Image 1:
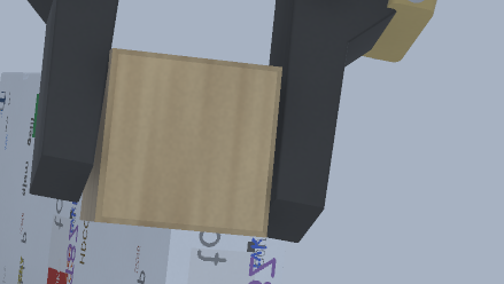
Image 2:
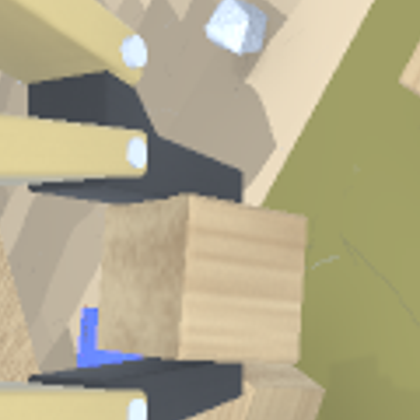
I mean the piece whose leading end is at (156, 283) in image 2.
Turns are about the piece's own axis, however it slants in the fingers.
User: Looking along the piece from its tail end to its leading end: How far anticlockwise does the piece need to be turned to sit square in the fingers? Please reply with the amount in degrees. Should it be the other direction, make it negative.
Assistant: 5
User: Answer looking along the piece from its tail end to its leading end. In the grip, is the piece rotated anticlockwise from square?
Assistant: no
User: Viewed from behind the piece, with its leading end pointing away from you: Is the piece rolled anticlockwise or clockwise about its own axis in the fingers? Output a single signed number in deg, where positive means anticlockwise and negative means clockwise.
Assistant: -5
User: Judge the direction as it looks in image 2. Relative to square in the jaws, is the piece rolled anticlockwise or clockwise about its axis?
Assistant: clockwise
